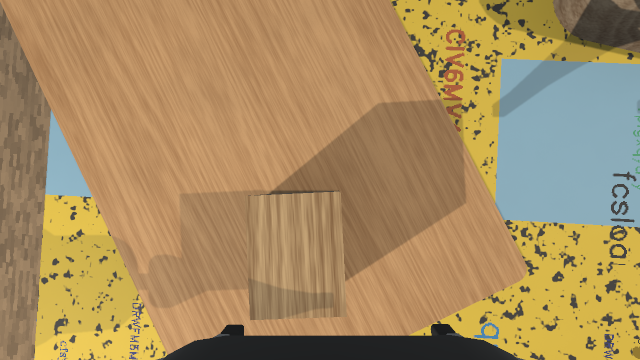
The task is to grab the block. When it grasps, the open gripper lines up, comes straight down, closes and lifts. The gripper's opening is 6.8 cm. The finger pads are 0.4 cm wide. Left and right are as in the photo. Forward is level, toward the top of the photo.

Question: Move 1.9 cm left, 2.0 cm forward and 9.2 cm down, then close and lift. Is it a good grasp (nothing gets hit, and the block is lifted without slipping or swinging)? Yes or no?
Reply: Yes

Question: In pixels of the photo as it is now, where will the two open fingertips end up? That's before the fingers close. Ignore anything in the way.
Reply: [248, 243] and [360, 242]
